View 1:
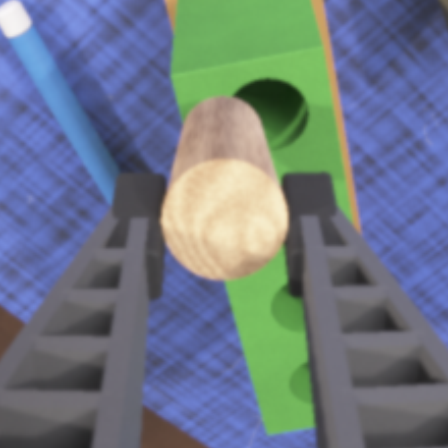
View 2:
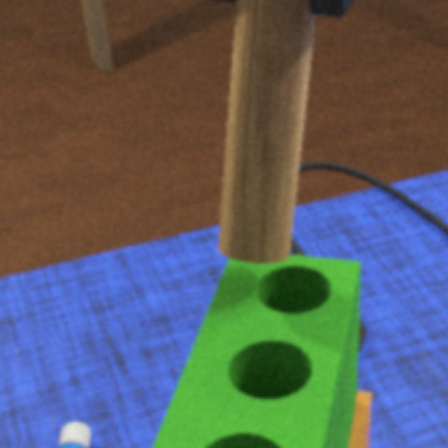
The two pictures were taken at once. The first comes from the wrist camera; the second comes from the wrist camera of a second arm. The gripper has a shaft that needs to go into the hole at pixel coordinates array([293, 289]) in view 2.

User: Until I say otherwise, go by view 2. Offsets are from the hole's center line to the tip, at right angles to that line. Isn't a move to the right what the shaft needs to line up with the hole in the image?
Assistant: Yes
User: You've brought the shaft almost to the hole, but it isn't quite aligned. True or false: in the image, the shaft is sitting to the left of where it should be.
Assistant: True
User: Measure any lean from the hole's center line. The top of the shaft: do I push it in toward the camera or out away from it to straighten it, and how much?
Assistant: In toward the camera, 19 degrees
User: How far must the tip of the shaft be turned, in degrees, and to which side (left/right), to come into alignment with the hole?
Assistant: 8 degrees, right
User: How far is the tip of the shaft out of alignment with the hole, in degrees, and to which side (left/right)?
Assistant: 8 degrees, left
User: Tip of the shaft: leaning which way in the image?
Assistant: Left
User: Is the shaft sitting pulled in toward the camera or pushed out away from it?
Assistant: Pushed out away from the camera, 4.4 mm.
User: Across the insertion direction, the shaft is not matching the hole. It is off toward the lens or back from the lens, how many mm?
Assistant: Back from the lens, 4.4 mm.
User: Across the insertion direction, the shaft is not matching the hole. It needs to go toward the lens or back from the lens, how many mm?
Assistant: Toward the lens, 4.4 mm.
